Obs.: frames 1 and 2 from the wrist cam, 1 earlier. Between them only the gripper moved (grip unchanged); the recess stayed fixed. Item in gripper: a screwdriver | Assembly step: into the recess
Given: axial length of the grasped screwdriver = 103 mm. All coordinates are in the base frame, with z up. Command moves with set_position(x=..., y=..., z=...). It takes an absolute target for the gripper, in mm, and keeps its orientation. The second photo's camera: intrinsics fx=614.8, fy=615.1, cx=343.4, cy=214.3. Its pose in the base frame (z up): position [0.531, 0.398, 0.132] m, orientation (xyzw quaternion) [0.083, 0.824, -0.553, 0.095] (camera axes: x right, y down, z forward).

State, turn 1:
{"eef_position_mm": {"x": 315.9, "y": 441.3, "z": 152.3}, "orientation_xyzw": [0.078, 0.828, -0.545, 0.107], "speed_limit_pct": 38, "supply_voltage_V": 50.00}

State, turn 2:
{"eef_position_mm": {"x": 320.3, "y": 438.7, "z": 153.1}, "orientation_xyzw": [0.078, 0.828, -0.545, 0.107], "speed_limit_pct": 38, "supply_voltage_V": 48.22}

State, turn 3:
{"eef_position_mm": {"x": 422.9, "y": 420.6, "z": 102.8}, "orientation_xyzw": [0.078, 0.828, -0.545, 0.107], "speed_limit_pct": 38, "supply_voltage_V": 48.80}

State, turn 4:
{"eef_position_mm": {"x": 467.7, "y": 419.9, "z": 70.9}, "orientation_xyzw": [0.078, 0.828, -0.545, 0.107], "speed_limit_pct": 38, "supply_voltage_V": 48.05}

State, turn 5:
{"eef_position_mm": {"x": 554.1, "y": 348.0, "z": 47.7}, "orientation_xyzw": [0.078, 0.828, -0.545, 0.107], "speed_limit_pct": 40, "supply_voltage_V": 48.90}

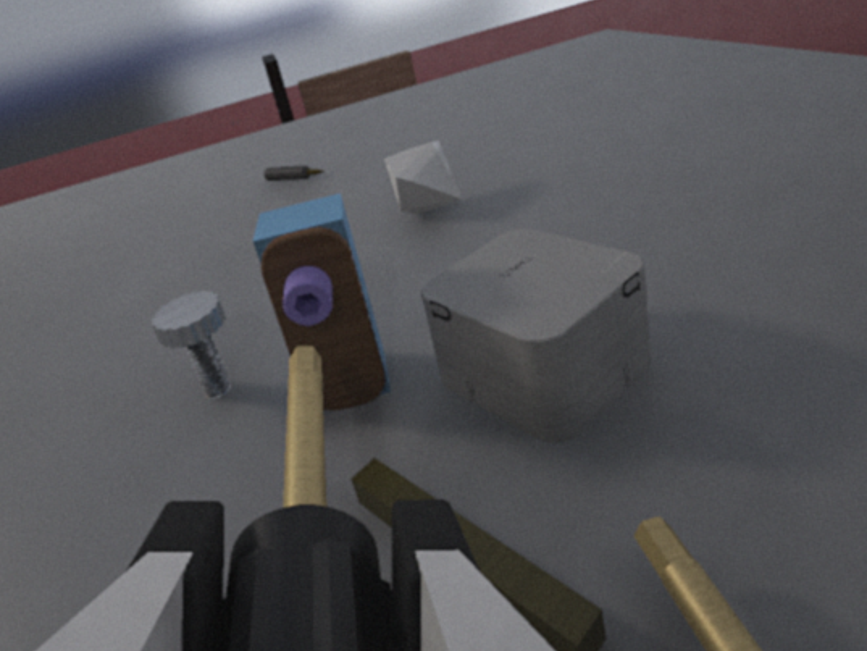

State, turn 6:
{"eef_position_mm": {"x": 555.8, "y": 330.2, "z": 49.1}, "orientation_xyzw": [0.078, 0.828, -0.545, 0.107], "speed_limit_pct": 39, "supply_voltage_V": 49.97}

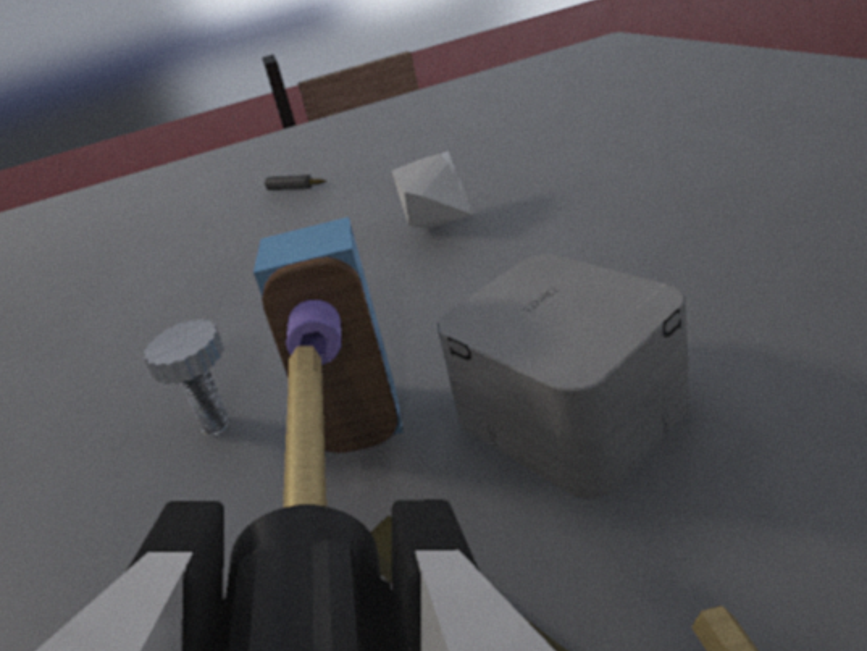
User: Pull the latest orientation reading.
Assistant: [0.078, 0.828, -0.545, 0.107]
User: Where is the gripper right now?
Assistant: {"x": 555.8, "y": 330.2, "z": 49.1}
